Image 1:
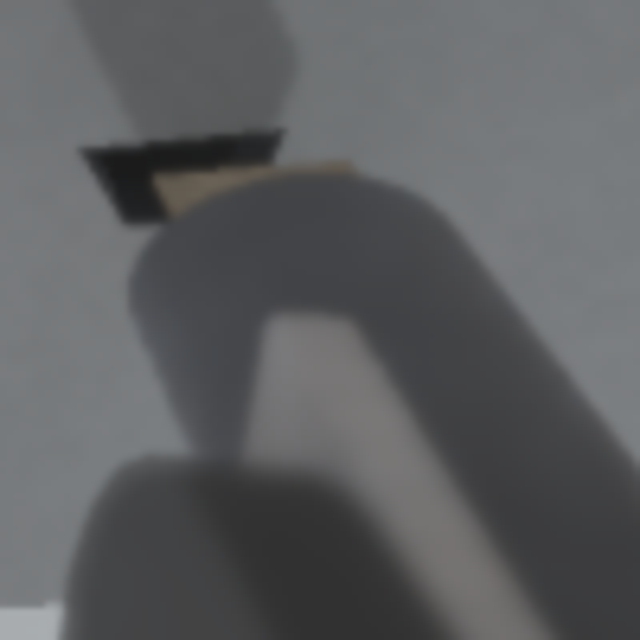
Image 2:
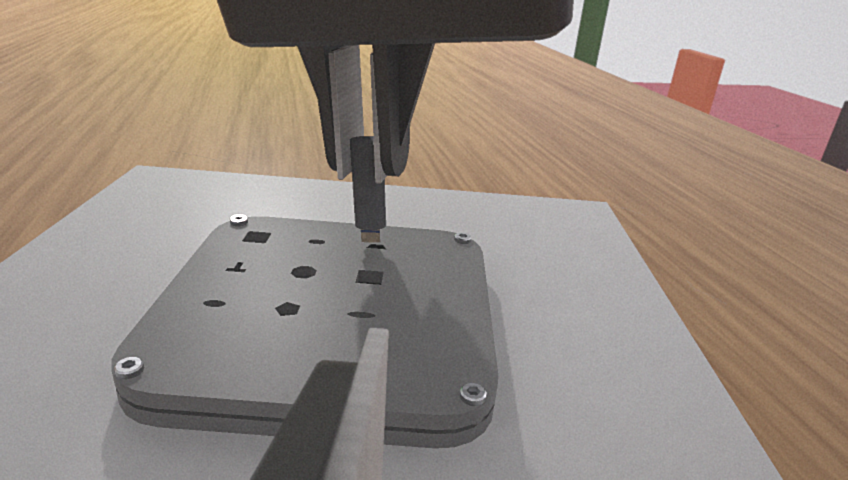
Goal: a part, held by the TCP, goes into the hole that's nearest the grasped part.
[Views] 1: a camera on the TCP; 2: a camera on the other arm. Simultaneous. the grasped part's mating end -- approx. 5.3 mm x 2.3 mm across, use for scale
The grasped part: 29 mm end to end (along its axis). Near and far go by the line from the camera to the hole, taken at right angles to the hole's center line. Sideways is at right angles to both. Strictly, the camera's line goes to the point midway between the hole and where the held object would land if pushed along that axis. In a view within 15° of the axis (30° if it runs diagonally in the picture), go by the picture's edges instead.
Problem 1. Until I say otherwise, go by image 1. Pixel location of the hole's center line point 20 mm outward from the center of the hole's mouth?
(335, 598)

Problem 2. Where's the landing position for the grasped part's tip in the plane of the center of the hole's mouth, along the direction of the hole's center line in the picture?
(240, 179)

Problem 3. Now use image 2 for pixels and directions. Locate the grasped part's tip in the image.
(371, 240)

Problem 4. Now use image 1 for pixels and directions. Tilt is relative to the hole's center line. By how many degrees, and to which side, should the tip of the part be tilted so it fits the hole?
4° to the right

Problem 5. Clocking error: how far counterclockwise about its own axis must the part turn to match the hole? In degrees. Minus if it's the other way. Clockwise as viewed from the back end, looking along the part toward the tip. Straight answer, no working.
2

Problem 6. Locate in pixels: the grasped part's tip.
(250, 205)

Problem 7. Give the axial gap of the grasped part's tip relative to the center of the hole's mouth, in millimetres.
1.6 mm

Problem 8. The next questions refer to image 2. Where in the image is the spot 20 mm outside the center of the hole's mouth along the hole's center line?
(379, 179)

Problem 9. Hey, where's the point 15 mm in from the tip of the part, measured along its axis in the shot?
(369, 190)

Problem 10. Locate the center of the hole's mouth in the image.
(376, 246)

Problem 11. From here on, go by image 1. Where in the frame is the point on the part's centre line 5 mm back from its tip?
(300, 289)

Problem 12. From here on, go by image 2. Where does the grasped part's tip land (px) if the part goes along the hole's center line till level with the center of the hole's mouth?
(371, 245)

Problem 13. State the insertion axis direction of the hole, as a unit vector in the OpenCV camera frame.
[-0.07, 0.89, 0.46]

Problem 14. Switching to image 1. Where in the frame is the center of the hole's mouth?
(185, 180)

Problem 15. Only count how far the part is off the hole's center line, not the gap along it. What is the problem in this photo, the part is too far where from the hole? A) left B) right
B

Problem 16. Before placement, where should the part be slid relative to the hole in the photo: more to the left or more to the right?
It should be slid more to the left.
